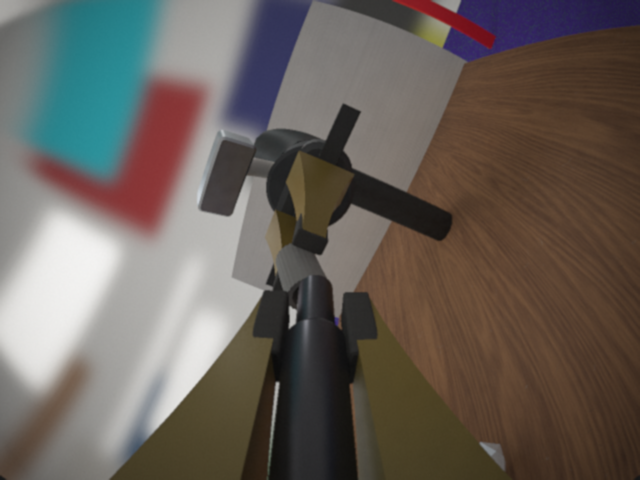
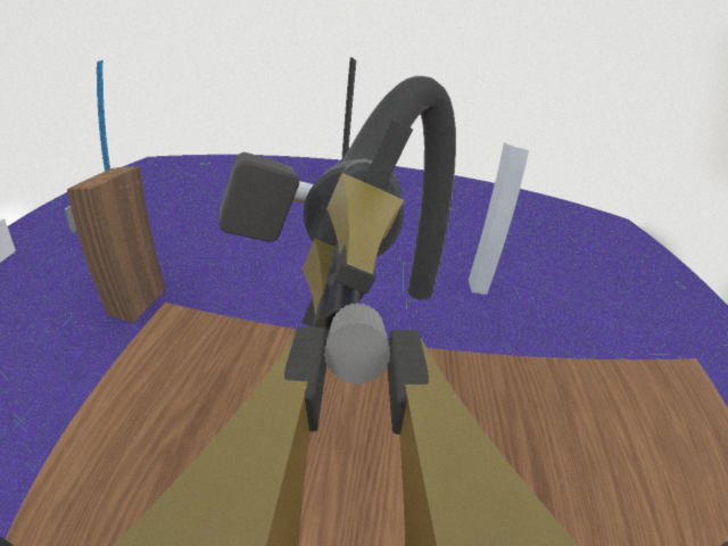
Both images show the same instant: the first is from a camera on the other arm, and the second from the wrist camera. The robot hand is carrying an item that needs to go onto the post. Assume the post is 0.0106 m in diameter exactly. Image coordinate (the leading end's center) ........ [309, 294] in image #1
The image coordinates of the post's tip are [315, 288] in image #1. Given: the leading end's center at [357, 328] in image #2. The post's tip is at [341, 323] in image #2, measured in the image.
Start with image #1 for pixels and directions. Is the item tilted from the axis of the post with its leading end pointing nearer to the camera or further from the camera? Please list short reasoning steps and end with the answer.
Leading end at [309, 294]
20 mm back along its center line: [295, 260]
If it were straight, that would be at [310, 264]
The difference has a component of 4.7 px nearer to the camera
At about 2.21 px/mm, that's 4.7 / 2.21 = 2.1 mm
Its rear end leans asin(2.1 / 20) = 6° that way, so its leading end points further from the camera
Answer: Further
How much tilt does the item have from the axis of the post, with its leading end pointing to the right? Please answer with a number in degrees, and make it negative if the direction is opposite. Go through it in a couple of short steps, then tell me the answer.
Leading end at [309, 294]
20 mm back along its center line: [295, 260]
If it were straight, that would be at [310, 264]
The difference has a component of 15.4 px to the left
At about 2.56 px/mm, that's 15.4 / 2.56 = 6.0 mm
Its rear end leans asin(6.0 / 20) = 17° that way, so its leading end points to the right
Answer: 17
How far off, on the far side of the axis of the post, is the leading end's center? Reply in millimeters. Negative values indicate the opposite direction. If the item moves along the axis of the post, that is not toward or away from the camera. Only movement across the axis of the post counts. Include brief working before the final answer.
Image #1: leading end at [309, 294], post at [315, 288]
Image #2: leading end at [357, 328], post at [341, 323]
Let g be the gap along the axis, d the offset away from image #1's camera, and s the offset to the right in image #1
s ≈ -2.0 mm
In image #1 it looks -2.1 mm out along the axis: 0.58 g - 0.81 d - 0.02 s = -2.1
In image #2 it looks 0.9 mm out along the axis: 0.57 g + 0.22 d + 0.79 s = 0.9
Solving: g = 2.6 mm, d = 4.5 mm
Answer: 4.5
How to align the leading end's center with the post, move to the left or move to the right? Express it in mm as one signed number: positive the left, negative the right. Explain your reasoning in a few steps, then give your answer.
Leading end at [309, 294], post at [315, 288]
Gap along the axis ≈ 2.6 mm
Pushed straight on, it lands at [309, 299]
Its miss has a component of 6.4 px to the left
Scale that way ≈ 3.14 px/mm
Offset = 6.4 / 3.14 = 2.0 mm
Answer: -2.0
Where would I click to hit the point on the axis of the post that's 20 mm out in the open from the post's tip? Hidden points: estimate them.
[316, 257]
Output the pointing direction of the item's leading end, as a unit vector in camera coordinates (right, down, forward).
[0.30, 0.51, -0.81]
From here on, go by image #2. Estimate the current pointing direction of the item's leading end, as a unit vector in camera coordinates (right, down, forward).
[-0.01, -0.12, 0.99]
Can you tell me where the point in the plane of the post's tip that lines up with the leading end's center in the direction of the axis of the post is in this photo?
[357, 323]
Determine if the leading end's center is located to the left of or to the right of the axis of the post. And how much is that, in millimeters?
Right, 5.0 mm
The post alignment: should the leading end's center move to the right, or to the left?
Left
